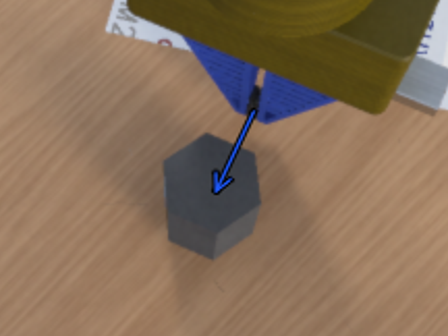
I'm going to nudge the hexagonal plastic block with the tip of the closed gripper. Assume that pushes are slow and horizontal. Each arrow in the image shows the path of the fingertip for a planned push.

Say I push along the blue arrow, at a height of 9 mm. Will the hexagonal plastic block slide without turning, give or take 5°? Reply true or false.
true
